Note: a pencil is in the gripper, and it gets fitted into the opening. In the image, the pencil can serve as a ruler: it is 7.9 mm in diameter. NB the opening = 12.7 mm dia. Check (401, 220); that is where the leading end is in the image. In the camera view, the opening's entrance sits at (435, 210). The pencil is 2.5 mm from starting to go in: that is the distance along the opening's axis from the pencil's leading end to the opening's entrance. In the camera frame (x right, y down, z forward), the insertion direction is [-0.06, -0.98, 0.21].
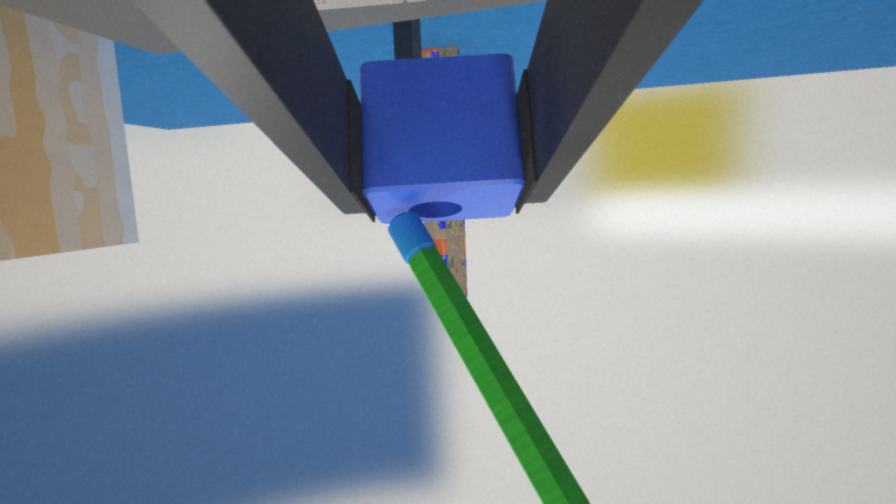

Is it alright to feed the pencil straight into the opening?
No. Swing the pencil's back end 24.6° left and 15.7° farther from the camera, pivoting on its leading end. Shift the pencil 0.0080 m right. Then push it straight in.
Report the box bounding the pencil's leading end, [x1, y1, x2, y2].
[389, 211, 413, 228]
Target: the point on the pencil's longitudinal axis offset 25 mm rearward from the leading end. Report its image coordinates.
(454, 311)
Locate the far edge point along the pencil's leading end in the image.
(403, 226)
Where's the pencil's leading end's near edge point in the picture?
(399, 214)
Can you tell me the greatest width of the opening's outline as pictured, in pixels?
54
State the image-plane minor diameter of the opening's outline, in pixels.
16
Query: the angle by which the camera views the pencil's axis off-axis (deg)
60.1
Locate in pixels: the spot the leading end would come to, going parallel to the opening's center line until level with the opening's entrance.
(401, 210)
